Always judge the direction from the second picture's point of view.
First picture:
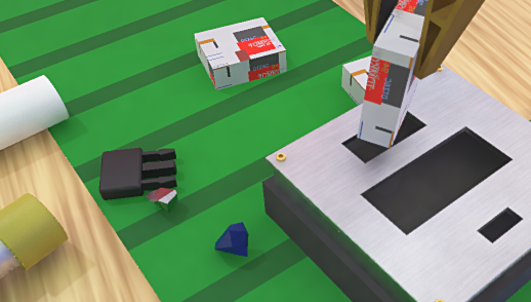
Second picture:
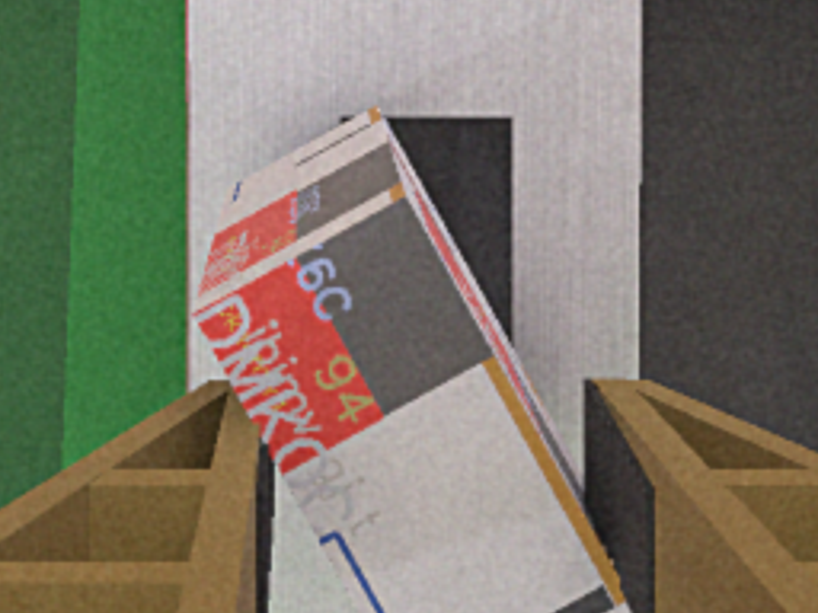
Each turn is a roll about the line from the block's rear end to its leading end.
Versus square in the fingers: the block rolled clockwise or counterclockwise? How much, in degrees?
29° counterclockwise
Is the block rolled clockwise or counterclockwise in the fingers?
Counterclockwise
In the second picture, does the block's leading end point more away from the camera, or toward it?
Away
